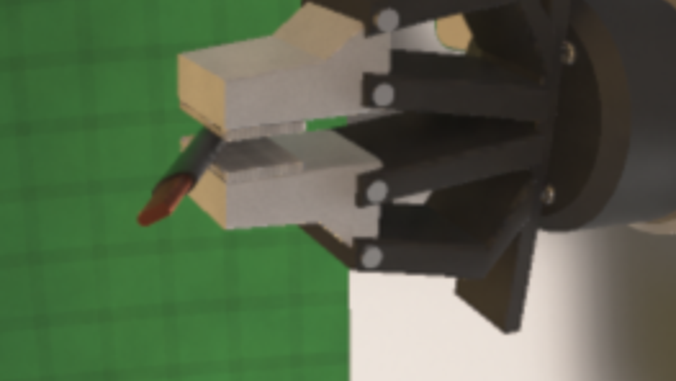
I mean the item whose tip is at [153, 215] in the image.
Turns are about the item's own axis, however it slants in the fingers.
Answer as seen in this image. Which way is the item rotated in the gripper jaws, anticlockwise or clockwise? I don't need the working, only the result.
Anticlockwise

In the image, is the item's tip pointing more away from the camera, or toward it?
Toward
